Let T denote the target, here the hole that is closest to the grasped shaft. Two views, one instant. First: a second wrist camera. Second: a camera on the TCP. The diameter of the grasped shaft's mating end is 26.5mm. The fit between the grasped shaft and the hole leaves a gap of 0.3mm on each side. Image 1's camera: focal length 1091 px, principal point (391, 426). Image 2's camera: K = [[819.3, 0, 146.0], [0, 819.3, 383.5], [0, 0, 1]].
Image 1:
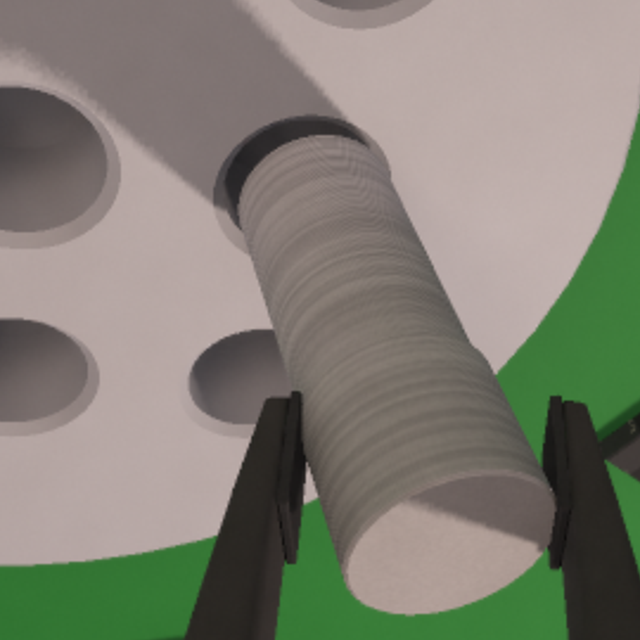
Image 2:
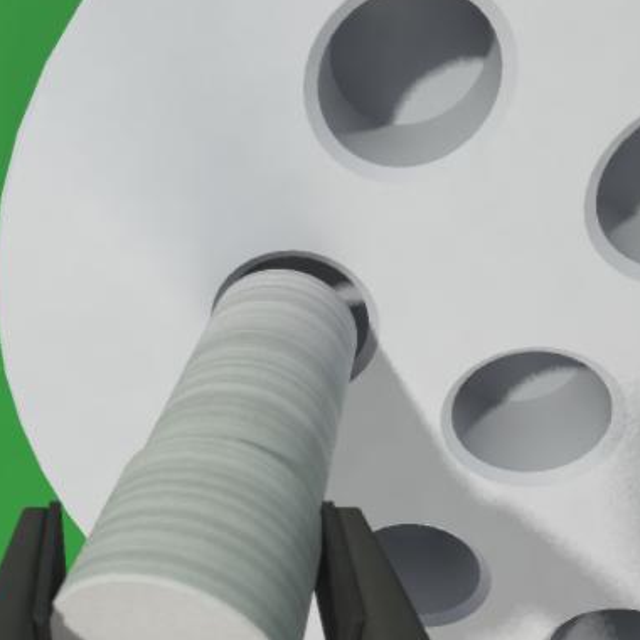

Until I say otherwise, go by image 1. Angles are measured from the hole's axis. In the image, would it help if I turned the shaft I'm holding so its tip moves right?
Yes
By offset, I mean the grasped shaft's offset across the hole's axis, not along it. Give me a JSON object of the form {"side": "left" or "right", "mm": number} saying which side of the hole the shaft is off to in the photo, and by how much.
{"side": "right", "mm": 1.5}
